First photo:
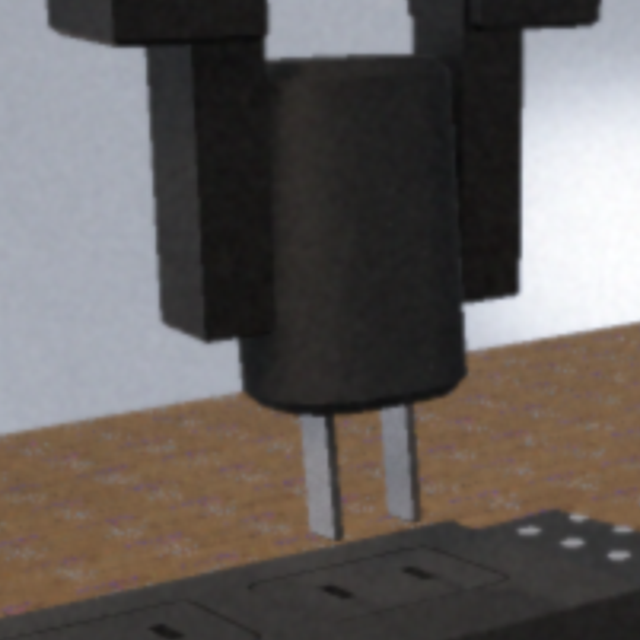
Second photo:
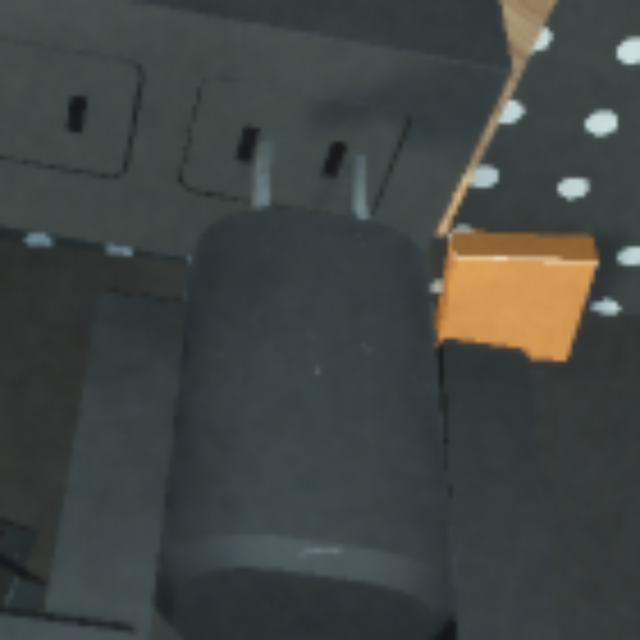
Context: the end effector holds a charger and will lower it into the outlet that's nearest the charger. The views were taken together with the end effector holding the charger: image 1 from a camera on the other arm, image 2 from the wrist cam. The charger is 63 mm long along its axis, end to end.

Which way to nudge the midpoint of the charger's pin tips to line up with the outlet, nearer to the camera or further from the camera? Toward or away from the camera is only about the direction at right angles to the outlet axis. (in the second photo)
further
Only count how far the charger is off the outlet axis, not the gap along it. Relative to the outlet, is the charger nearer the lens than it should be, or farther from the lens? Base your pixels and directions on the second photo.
Nearer
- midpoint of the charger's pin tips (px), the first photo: (366, 528)
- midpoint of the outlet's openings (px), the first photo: (378, 582)
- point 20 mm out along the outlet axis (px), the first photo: (367, 439)
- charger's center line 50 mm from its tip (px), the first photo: (338, 160)
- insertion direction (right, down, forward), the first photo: [0.03, 0.96, 0.28]
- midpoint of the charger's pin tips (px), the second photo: (308, 162)
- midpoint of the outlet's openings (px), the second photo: (290, 152)
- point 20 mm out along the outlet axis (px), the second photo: (287, 259)
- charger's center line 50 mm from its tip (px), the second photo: (302, 499)
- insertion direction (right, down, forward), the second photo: [0.09, -0.68, 0.73]
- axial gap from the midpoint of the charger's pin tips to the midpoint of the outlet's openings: 0.64 cm
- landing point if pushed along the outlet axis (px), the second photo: (309, 129)
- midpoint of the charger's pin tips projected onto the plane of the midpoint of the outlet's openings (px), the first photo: (370, 572)
